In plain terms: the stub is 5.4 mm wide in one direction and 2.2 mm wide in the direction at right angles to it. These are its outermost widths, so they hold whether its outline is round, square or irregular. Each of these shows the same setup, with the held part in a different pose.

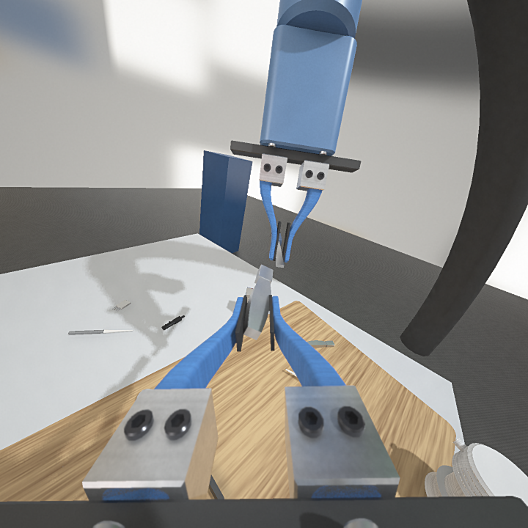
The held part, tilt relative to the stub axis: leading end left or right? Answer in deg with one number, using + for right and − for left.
5

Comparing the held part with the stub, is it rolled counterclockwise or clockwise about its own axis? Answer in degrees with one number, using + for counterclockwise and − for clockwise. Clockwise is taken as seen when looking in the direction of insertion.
-17

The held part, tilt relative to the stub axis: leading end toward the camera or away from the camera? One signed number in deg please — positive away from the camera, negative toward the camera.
-2

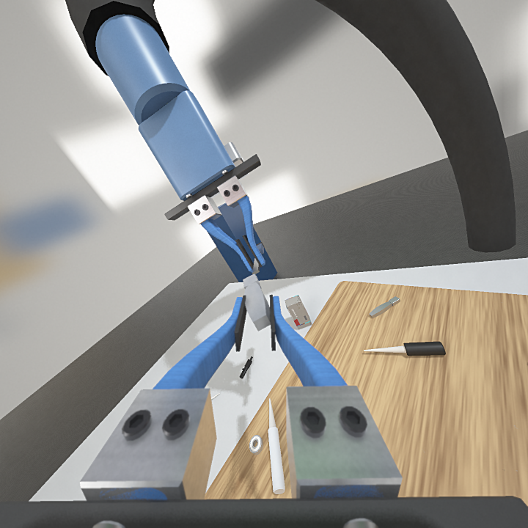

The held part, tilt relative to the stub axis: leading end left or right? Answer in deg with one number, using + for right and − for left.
-8

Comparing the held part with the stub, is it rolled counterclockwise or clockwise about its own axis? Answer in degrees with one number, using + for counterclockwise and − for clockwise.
-5

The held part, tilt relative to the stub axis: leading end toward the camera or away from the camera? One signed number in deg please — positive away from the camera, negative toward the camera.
6

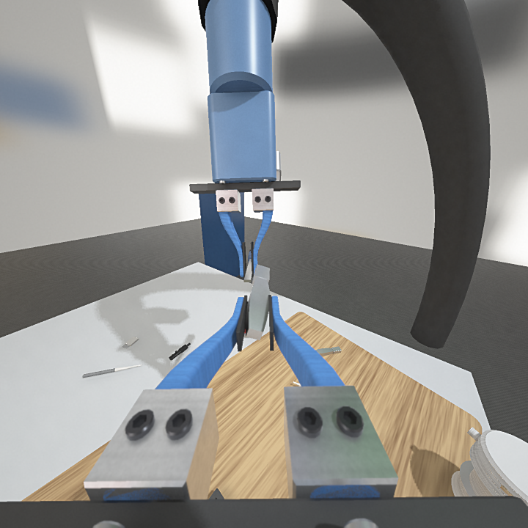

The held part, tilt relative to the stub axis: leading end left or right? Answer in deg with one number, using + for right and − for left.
1

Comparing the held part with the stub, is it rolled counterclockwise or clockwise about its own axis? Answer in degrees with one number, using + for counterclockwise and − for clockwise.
-20

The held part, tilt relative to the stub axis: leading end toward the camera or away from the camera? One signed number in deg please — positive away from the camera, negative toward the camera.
-8
